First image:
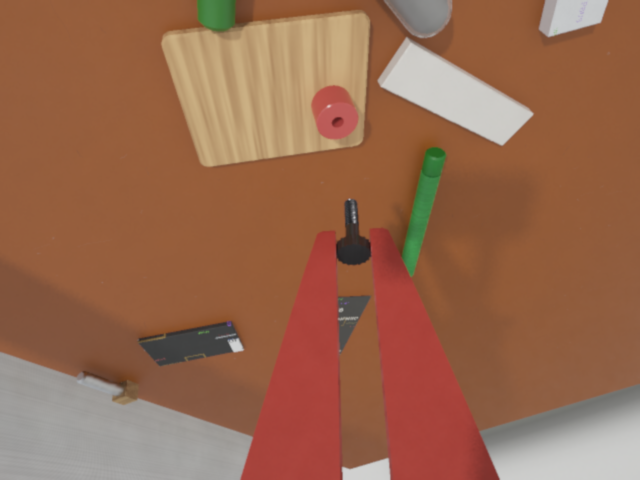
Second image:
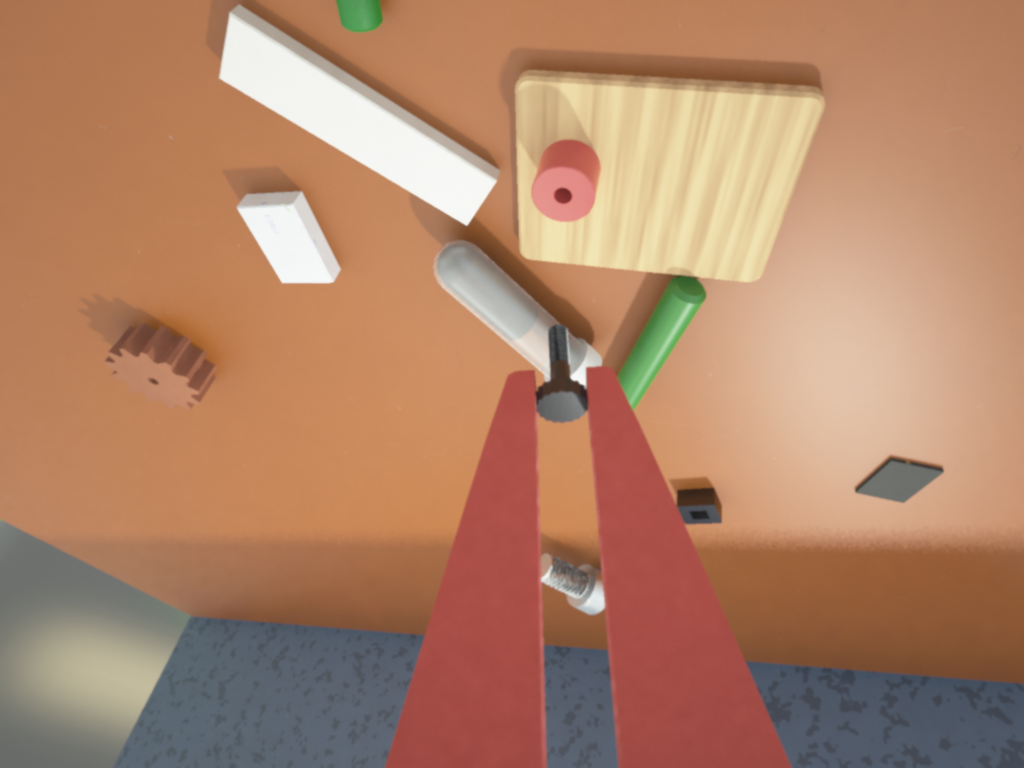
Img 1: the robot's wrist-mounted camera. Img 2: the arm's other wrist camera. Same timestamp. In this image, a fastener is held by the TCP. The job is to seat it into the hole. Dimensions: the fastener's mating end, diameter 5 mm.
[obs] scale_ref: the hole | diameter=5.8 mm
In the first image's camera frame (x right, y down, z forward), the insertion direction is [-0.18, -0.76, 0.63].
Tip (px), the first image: (350, 203)
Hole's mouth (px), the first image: (337, 122)
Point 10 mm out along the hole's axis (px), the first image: (342, 135)
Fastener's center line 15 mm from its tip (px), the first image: (352, 234)
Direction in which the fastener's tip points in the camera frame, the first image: [0.01, -0.78, 0.63]
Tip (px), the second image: (557, 330)
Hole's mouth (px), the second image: (562, 195)
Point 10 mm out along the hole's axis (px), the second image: (558, 215)
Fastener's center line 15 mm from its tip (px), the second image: (560, 376)
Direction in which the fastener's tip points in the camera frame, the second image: [0.01, -0.78, 0.63]
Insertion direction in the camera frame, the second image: [0.20, -0.77, 0.61]
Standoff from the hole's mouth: 53.9 mm
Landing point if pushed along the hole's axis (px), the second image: (584, 204)
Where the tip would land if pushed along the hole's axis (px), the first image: (323, 119)
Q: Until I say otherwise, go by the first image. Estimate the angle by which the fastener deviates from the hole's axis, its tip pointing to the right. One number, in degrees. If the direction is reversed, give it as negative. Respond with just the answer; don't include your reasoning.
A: 10.6
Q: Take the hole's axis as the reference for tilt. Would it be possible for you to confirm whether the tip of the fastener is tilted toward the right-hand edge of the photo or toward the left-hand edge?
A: It is tilted toward the right-hand edge.
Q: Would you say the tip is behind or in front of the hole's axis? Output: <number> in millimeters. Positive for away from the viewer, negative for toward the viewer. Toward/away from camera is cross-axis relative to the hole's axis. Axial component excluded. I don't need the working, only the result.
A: -4.0
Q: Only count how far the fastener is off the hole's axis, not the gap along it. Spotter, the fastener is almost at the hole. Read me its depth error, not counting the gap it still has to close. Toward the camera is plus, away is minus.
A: +4.0 mm
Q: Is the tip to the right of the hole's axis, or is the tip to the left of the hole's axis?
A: Left
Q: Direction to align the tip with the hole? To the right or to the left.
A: Right
